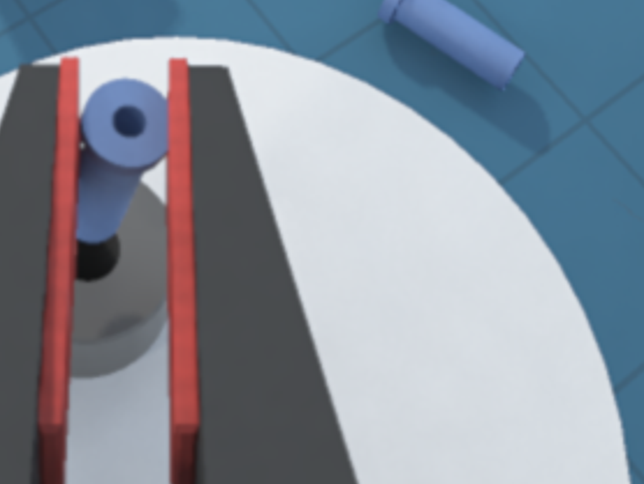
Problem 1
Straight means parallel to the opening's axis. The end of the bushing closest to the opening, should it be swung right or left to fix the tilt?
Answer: It should be swung right.
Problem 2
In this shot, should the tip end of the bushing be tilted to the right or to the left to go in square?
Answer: It should be tilted to the right.
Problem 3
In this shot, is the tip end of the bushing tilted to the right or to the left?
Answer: It's tilted to the left.
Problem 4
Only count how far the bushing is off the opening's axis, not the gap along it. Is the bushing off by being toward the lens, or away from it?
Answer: Away from the lens, 1.0 mm.
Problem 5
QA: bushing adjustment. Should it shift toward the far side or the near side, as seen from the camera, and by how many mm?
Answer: Near side, 1.0 mm
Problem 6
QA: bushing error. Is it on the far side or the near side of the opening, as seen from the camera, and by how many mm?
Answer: Far side, 1.0 mm
